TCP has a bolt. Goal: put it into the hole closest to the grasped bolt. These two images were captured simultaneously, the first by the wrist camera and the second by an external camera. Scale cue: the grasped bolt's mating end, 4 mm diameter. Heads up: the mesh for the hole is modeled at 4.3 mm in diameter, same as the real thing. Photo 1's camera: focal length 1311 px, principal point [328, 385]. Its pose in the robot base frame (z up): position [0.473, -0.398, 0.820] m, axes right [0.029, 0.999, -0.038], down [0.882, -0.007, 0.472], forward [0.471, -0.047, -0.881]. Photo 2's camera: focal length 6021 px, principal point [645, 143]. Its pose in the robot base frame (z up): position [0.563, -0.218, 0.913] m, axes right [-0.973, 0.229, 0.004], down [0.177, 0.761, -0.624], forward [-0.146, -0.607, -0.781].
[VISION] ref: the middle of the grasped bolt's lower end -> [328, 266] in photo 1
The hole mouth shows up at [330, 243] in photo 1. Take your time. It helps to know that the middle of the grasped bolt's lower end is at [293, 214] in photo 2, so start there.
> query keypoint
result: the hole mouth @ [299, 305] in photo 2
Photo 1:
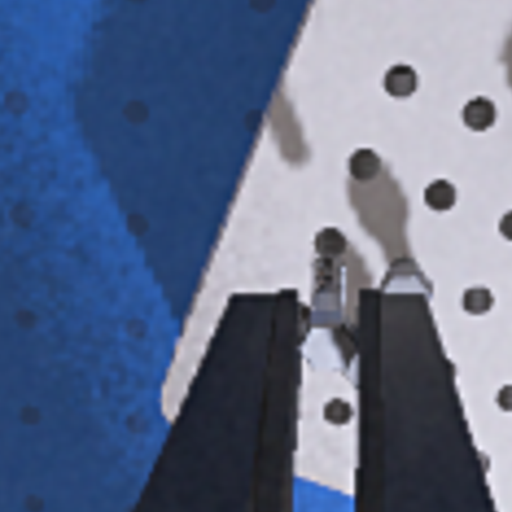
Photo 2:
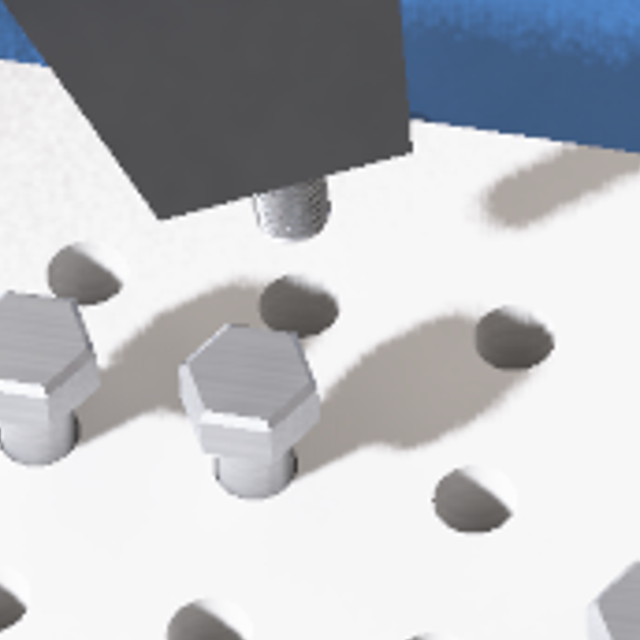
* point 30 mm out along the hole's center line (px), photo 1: [320, 346]
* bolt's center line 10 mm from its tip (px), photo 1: [328, 307]
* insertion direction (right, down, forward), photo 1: [0.04, -0.47, 0.88]
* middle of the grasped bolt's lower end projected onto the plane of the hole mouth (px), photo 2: [300, 306]
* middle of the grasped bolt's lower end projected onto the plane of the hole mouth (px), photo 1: [330, 243]
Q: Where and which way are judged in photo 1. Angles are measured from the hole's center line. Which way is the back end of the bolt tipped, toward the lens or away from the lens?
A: Away from the lens
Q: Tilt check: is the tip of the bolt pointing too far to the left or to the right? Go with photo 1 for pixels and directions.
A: left
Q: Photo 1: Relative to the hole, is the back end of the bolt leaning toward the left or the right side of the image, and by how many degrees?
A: Toward the right side, 2 degrees
